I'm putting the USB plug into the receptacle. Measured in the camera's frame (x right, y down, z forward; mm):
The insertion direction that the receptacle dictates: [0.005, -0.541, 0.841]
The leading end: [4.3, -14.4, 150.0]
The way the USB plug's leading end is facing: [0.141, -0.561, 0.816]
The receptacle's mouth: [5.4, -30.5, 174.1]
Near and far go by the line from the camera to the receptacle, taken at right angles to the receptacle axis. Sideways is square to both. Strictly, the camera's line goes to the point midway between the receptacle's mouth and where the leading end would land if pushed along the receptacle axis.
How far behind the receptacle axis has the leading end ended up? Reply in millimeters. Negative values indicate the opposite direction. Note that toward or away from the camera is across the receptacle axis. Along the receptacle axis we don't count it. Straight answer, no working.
0.4

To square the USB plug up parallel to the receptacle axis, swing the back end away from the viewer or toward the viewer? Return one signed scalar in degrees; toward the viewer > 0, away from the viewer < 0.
1

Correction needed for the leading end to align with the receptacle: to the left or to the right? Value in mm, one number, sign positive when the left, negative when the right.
-1.0

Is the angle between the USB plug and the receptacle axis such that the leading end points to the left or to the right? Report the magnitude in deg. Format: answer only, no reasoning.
8° right
